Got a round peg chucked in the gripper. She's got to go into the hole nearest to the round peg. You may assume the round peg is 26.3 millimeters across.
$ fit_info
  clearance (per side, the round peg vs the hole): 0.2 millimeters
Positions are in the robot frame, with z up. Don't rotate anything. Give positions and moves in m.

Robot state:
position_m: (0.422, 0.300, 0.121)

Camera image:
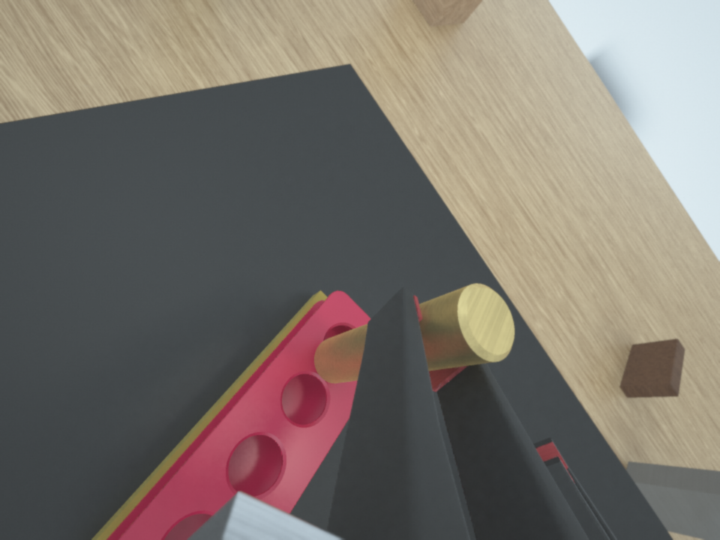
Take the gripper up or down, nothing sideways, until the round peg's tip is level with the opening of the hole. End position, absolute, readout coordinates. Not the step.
(0.422, 0.300, 0.121)

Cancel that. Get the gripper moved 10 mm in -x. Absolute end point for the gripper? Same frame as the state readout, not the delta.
(0.412, 0.300, 0.121)
